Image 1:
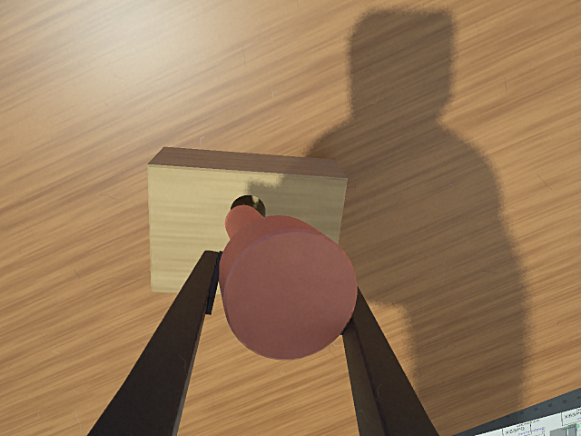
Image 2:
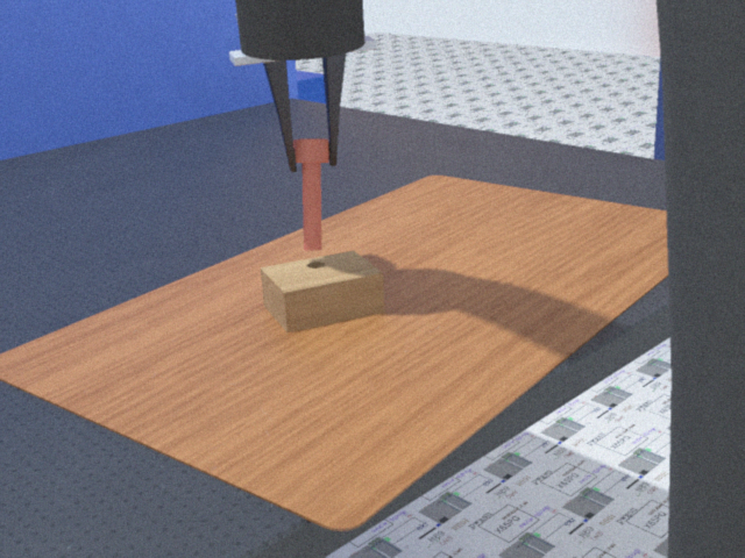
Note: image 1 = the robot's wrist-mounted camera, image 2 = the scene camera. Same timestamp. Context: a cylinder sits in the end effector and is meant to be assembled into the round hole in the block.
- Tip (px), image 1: [243, 223]
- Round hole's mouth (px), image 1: [248, 211]
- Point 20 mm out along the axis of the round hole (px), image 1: [246, 233]
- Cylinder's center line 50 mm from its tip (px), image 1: [267, 258]
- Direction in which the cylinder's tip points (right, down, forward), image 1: [-0.22, -0.16, 0.96]
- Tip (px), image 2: [312, 249]
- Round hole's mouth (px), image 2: [315, 265]
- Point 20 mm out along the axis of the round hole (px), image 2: [314, 238]
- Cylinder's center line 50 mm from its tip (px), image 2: [311, 178]
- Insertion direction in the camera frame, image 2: [0.04, 0.93, 0.36]
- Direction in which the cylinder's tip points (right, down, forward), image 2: [0.01, 0.99, 0.12]
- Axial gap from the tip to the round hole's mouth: 12 mm
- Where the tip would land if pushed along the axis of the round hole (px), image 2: [313, 265]
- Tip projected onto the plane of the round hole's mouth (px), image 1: [244, 211]
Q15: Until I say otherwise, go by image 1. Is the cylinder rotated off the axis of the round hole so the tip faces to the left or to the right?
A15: Left
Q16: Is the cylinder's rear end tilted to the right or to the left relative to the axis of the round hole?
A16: Right
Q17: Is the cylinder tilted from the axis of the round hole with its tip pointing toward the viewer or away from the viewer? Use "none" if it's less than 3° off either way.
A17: Away
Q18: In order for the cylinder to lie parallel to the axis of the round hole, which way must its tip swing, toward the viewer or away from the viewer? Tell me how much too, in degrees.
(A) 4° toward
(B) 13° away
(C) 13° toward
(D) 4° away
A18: C
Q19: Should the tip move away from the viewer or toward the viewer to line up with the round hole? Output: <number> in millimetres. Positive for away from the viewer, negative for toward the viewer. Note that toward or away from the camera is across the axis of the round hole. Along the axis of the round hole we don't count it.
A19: 0
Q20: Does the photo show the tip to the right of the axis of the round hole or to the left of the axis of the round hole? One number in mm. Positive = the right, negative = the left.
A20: -1
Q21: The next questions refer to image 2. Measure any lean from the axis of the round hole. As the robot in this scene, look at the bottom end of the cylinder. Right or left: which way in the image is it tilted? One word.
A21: left
